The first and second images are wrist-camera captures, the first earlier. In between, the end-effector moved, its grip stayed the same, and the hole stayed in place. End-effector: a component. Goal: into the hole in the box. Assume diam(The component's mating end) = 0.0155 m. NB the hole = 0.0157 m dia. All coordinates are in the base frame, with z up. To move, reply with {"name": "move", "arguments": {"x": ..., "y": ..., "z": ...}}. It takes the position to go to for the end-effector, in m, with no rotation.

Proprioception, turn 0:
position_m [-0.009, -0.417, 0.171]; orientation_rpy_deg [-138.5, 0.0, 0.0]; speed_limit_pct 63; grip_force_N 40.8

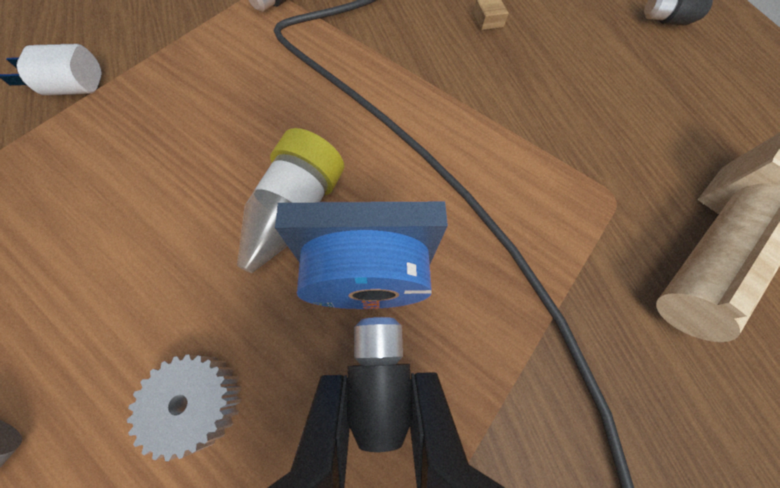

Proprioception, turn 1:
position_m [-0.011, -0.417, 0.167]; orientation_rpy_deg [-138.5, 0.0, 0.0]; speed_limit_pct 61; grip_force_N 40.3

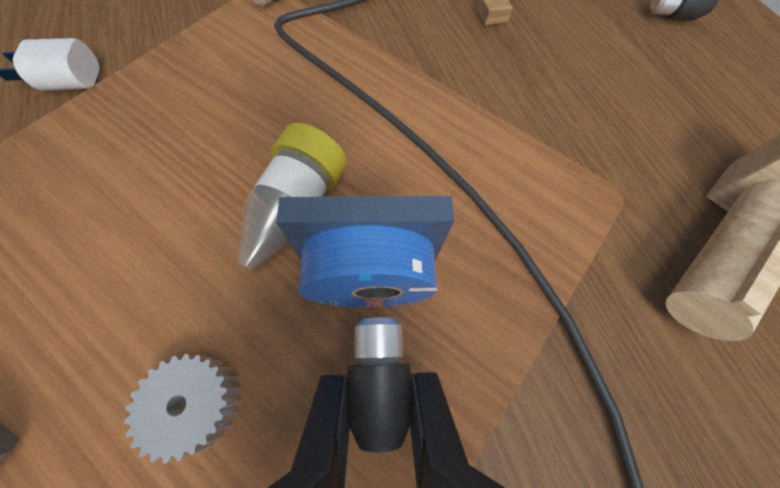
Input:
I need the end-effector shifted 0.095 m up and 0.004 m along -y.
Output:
{"name": "move", "arguments": {"x": -0.011, "y": -0.421, "z": 0.262}}

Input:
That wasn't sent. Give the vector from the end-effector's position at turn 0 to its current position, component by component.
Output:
[-0.002, 0.000, -0.004]

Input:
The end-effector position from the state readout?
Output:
[-0.011, -0.417, 0.167]

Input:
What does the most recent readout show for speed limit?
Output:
61%
